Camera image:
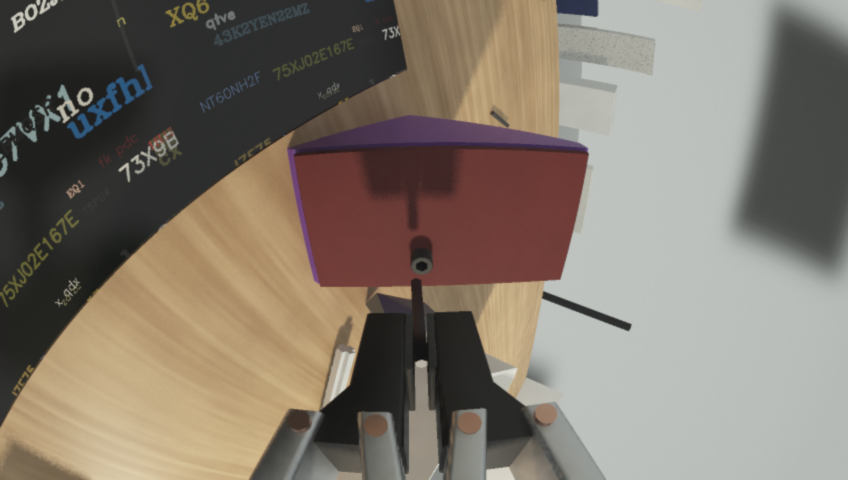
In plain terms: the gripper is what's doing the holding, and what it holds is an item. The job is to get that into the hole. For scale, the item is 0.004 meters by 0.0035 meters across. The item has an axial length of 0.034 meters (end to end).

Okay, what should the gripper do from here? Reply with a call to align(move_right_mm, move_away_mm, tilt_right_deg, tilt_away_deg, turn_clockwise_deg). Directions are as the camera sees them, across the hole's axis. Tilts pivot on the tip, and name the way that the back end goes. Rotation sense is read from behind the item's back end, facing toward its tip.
align(2.1, -0.6, -2, 0, 0)
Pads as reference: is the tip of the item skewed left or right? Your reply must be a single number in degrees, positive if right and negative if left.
-2
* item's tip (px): [416, 282]
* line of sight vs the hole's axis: 36°
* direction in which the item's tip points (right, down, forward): [-0.06, -0.51, 0.86]
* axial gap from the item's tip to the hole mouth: 8.0 mm
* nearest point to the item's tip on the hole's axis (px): [422, 280]
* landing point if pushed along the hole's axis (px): [415, 267]
